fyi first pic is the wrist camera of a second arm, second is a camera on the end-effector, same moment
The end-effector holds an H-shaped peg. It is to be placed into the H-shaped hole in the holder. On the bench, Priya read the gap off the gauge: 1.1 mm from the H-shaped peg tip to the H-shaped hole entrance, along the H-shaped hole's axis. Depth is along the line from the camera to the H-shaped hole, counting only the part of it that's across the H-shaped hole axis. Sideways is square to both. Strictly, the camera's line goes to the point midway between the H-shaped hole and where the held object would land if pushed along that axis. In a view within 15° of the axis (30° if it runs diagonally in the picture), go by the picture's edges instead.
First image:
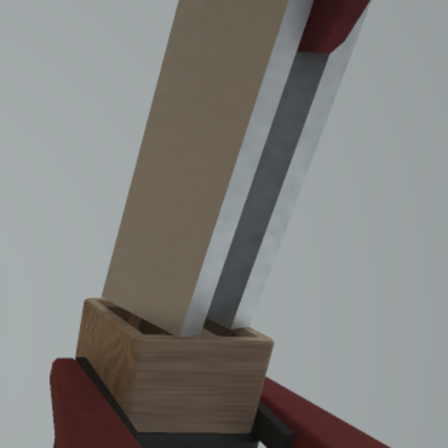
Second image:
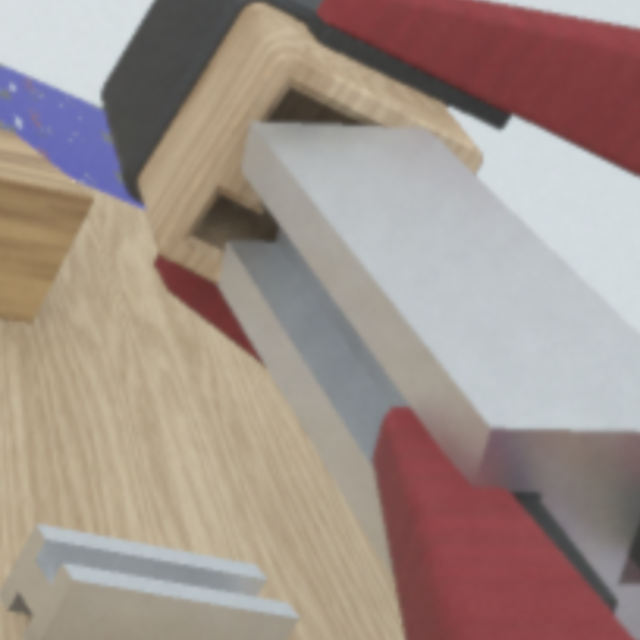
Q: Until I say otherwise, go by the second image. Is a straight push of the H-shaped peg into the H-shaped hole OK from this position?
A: No. Tilt the H-shaped peg's back end 5.2° to the left and 3.8° nearer to the camera, pivoting on its leading end. Turn it 22.3° clockwise, as seen from its back end. Then slide it straight in.
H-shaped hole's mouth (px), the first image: [171, 317]
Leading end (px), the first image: [173, 311]
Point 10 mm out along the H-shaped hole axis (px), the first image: [183, 261]
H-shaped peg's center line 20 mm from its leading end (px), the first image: [208, 198]
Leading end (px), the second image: [320, 208]
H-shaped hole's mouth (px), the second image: [317, 204]
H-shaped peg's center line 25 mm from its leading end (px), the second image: [416, 331]
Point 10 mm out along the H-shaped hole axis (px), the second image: [340, 248]
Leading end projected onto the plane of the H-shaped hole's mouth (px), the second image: [318, 204]
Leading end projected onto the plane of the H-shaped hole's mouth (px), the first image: [171, 317]
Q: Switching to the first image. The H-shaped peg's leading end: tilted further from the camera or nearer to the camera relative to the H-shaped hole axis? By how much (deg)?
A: 4.0° further
